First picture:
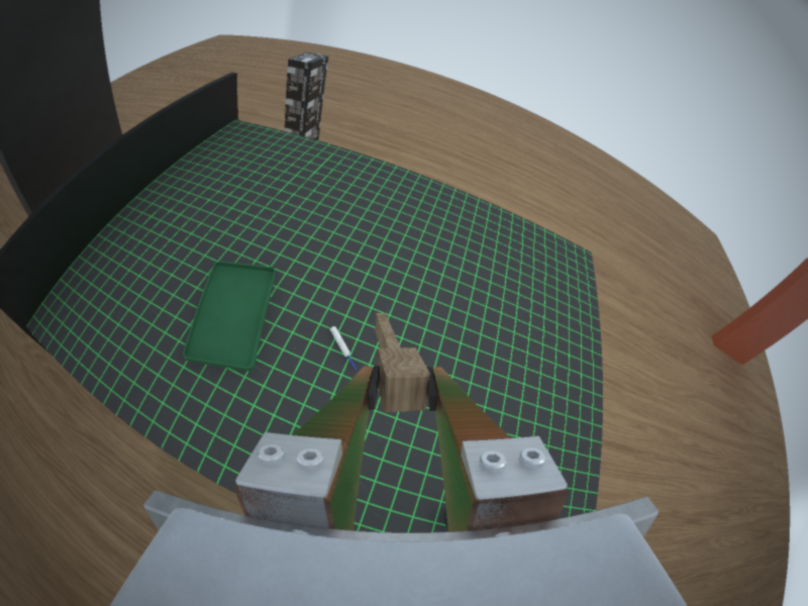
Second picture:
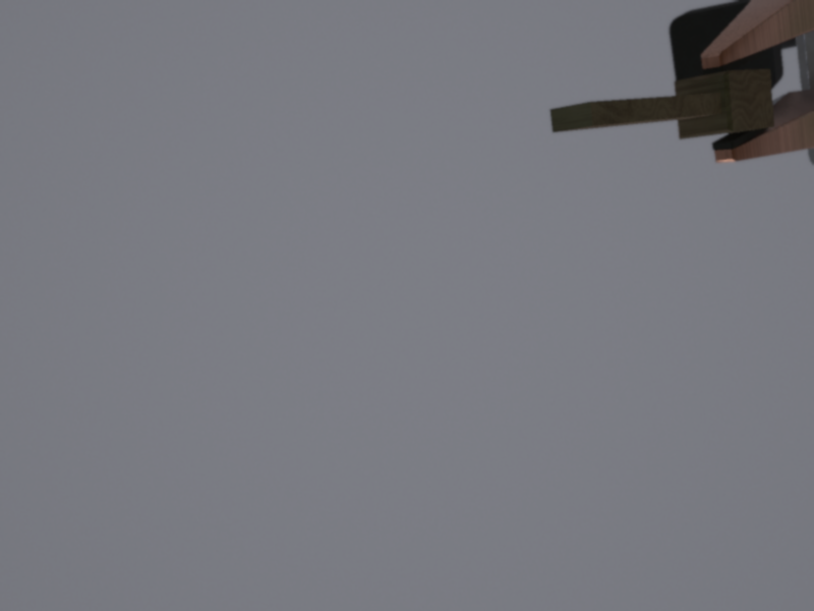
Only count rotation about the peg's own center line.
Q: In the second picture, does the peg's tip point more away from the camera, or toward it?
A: toward
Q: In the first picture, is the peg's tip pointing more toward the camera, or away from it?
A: away
